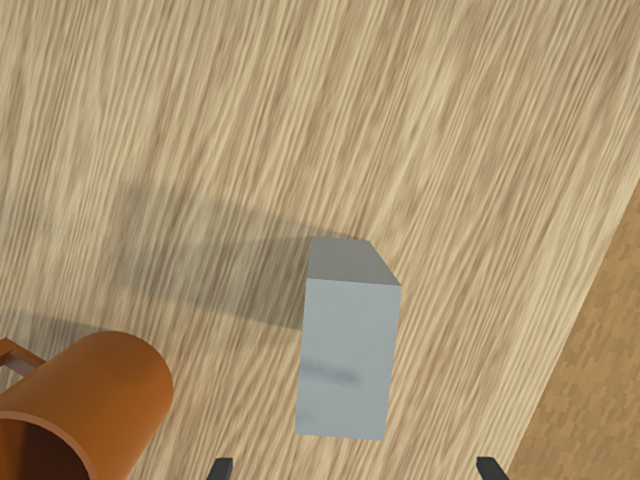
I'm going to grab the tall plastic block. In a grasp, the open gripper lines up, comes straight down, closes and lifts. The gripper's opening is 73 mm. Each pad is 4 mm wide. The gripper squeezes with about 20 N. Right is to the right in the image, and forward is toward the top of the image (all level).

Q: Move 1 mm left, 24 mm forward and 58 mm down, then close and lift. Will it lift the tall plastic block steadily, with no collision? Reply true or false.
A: true

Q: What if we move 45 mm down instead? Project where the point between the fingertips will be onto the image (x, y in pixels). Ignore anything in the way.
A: (345, 387)

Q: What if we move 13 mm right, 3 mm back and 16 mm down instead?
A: (388, 440)

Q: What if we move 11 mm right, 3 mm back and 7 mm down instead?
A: (386, 457)

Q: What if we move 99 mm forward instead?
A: (359, 120)

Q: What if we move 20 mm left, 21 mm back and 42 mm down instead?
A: (296, 438)

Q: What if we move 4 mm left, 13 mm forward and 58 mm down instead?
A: (334, 344)

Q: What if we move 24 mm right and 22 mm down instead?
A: (419, 420)
